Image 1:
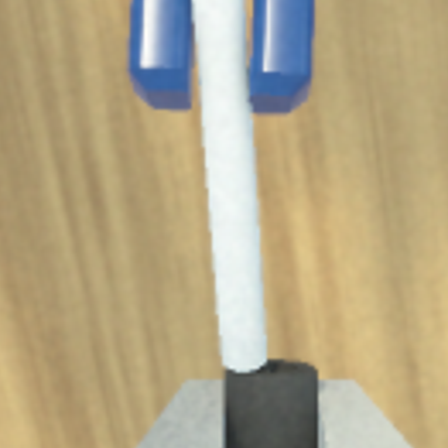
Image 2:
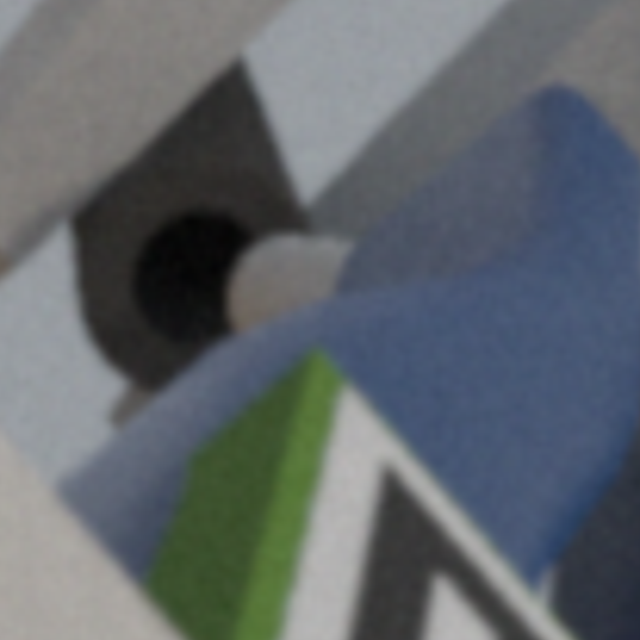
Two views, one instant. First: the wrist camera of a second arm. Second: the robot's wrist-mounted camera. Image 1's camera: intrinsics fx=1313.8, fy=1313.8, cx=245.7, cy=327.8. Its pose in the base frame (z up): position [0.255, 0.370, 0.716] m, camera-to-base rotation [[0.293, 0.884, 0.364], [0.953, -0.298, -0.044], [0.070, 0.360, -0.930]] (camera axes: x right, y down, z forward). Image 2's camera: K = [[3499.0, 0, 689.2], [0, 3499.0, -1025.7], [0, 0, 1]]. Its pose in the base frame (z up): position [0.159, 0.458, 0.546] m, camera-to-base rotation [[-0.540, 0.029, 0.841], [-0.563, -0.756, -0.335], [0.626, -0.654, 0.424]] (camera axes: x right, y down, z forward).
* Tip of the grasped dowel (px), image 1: (244, 363)
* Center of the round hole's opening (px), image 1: (271, 367)
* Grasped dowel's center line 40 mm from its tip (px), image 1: (222, 52)
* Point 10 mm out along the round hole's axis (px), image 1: (271, 289)
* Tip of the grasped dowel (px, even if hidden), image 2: (279, 297)
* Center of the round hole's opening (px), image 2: (198, 277)
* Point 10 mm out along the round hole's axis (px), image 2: (211, 329)
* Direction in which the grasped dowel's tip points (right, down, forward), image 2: [-0.47, 0.27, 0.84]
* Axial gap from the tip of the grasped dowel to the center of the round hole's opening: 0.9 mm
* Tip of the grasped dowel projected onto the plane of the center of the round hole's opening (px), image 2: (277, 292)
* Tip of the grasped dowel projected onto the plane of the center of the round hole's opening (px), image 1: (244, 370)
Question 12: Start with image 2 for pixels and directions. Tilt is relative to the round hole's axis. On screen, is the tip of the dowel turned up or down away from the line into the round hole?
down
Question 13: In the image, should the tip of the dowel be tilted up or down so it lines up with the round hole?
up
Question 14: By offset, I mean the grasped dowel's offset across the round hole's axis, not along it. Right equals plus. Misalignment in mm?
4.0 mm
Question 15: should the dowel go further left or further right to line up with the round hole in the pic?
further left
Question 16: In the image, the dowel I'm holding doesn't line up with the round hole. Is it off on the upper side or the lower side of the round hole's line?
lower
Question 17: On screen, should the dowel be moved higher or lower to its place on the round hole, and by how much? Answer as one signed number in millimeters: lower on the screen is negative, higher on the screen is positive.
+0.9 mm
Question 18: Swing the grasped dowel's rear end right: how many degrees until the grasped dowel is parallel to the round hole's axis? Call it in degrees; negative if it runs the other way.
-17
